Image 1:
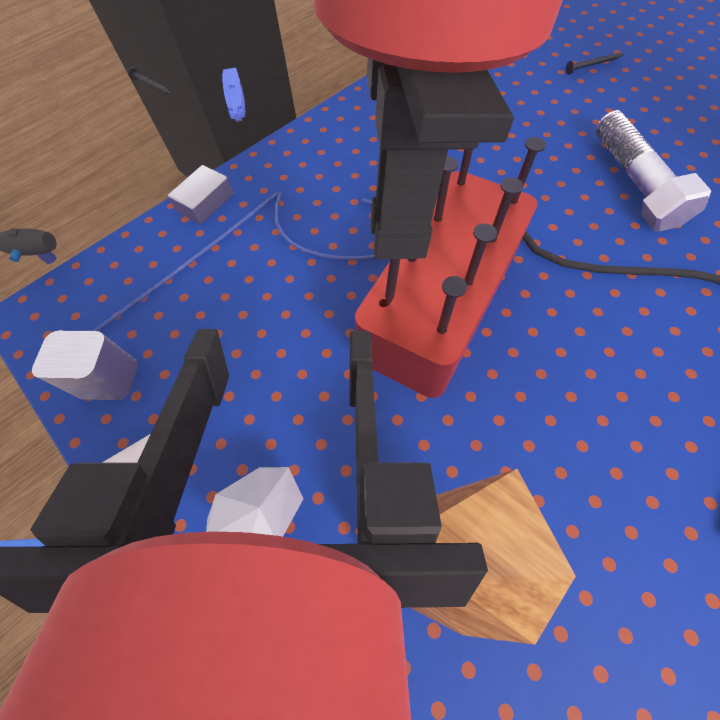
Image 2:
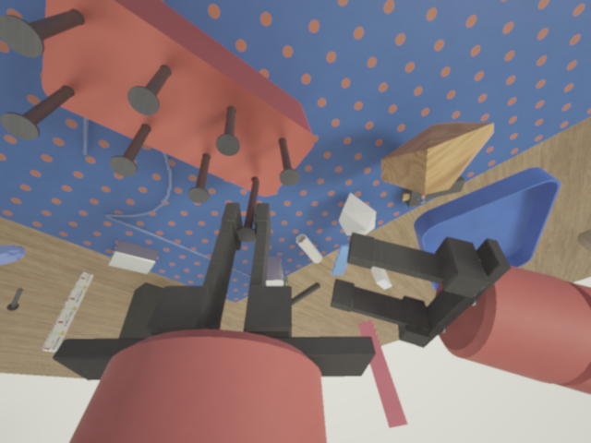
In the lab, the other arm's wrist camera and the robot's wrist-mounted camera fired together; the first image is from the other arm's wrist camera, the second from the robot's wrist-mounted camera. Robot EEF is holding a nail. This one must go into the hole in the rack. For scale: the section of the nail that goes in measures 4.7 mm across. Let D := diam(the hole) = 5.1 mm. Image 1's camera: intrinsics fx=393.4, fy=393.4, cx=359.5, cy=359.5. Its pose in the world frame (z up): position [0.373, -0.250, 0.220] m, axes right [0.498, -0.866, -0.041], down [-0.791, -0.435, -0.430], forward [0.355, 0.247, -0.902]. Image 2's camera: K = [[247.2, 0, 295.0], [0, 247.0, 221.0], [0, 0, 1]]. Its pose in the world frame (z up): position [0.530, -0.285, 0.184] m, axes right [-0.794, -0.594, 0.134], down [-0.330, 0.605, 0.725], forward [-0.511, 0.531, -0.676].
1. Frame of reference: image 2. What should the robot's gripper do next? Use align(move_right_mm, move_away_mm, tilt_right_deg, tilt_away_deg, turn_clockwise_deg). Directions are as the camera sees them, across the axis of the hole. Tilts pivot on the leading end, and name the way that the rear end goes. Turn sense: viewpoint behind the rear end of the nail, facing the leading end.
align(-1.7, 2.4, 7, 5, 0)

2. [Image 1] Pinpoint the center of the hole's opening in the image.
(383, 303)

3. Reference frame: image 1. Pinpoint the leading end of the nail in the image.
(388, 305)

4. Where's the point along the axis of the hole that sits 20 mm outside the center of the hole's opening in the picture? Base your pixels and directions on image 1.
(383, 279)

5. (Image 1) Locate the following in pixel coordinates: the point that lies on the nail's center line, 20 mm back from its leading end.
(392, 278)

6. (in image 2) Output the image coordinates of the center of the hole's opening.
(254, 179)

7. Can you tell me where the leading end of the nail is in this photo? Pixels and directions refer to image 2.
(257, 176)

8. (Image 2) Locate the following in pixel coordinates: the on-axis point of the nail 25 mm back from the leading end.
(253, 198)

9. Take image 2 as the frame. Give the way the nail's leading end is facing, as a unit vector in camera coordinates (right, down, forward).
[-0.02, -0.66, 0.75]

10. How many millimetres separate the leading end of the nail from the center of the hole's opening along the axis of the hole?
0 mm

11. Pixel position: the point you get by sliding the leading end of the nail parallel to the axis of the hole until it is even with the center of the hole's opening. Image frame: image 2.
(257, 176)

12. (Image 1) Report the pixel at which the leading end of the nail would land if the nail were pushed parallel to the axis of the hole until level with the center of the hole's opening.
(388, 305)
